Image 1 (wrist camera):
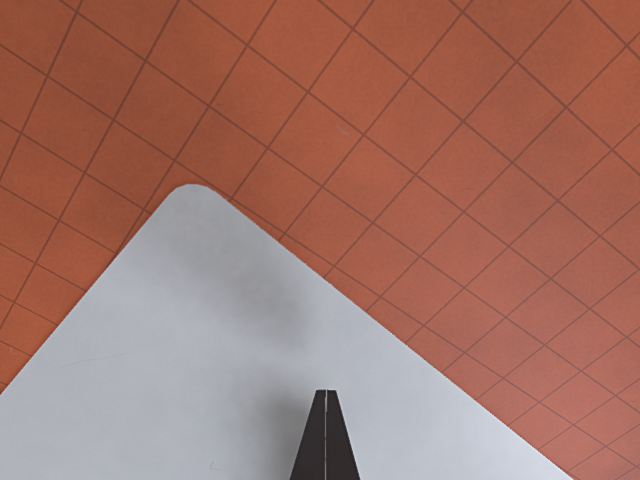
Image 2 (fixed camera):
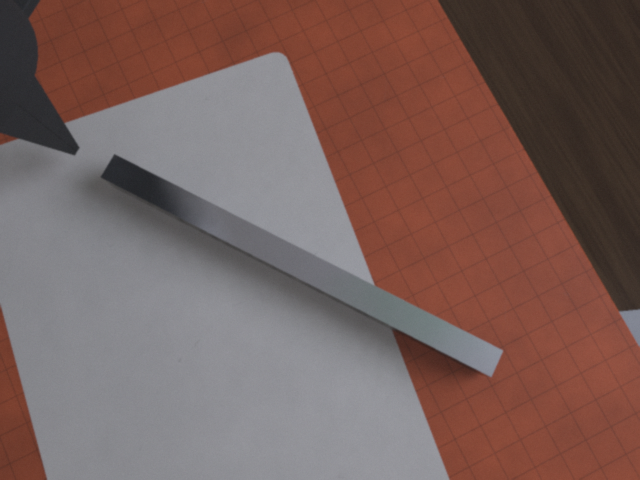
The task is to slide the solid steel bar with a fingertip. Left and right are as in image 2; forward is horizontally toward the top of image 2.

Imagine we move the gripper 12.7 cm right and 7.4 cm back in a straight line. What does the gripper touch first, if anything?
The solid steel bar
